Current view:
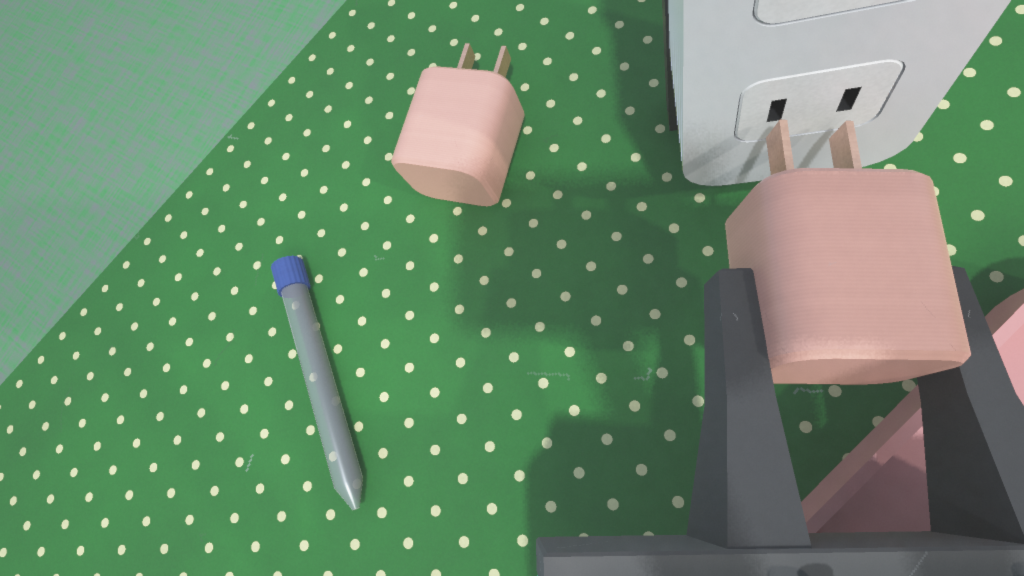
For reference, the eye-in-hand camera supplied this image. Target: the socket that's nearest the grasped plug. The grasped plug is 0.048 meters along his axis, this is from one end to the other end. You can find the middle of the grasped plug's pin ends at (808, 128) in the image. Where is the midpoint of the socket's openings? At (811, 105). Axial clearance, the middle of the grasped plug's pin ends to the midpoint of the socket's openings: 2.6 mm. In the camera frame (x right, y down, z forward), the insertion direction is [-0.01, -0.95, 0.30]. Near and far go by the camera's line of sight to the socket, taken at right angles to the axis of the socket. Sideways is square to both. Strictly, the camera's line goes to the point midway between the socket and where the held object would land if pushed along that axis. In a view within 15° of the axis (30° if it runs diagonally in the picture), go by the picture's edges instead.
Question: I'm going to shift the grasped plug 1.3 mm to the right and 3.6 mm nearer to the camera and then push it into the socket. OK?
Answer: No. Turn the grasped plug 16° anticlockwise, as seen from its back end. Then make that move, and guide it straight in.

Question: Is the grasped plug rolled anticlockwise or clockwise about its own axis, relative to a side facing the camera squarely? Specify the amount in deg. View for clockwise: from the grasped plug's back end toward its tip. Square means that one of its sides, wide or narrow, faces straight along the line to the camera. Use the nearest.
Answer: clockwise, 30°
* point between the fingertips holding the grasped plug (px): (829, 272)
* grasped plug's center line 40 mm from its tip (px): (839, 325)
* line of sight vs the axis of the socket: 60°
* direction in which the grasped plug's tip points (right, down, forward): [0.01, -0.95, 0.30]
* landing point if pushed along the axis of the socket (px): (806, 116)
